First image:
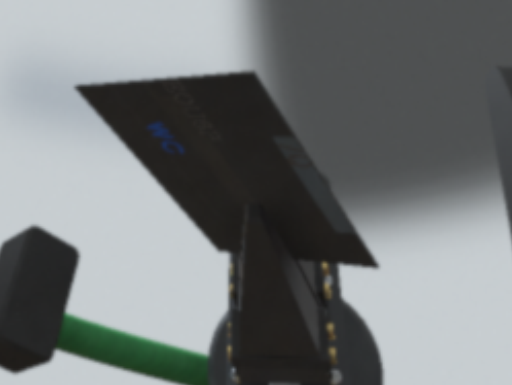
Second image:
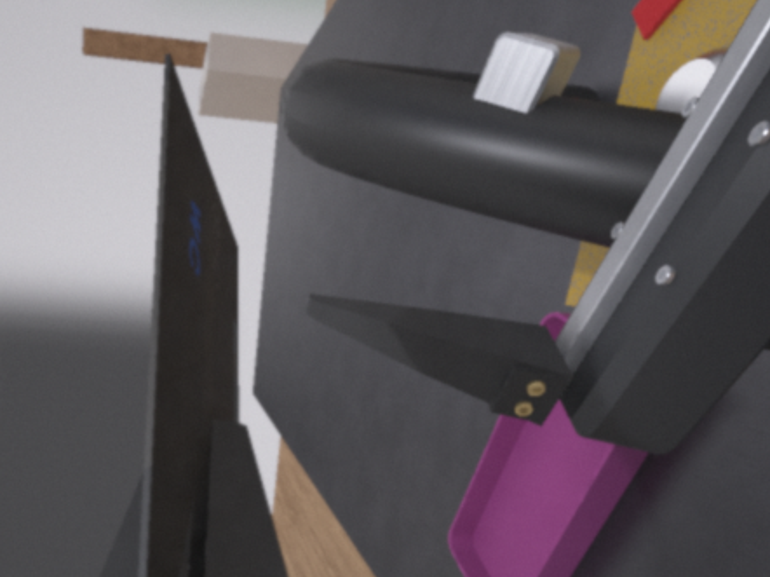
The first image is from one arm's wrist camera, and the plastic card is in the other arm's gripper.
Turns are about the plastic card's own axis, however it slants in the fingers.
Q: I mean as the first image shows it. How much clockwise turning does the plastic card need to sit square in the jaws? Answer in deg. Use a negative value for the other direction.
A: -16
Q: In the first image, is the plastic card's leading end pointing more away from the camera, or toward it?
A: toward
